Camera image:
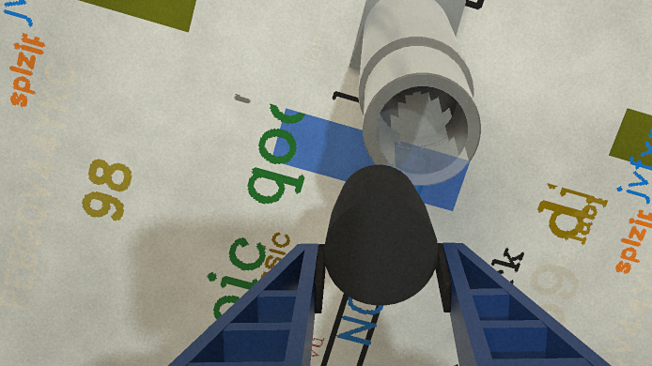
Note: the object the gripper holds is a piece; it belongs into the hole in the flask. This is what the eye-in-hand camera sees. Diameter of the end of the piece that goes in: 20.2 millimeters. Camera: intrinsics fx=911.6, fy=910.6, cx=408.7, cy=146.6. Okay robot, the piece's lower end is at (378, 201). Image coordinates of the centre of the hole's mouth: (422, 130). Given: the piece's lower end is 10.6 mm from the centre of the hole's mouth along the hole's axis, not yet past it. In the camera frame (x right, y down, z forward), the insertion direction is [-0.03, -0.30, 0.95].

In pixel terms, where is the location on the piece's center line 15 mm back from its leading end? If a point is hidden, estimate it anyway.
(379, 226)
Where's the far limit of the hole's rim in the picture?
(424, 174)
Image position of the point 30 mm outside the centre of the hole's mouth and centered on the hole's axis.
(428, 175)
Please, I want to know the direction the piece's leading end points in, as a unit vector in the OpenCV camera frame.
[-0.05, -0.27, 0.96]
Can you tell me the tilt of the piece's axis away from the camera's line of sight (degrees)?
19°
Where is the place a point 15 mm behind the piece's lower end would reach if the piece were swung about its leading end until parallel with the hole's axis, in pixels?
(378, 228)
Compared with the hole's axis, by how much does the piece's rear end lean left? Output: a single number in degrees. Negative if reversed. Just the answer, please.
-1
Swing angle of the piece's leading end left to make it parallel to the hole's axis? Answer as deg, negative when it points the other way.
-1
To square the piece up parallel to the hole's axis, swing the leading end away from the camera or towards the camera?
Towards
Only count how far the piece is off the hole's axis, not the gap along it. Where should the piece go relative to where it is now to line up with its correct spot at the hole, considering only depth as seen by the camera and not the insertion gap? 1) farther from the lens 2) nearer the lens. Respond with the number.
2
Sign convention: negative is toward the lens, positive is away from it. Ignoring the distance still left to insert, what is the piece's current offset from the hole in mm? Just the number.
12.2
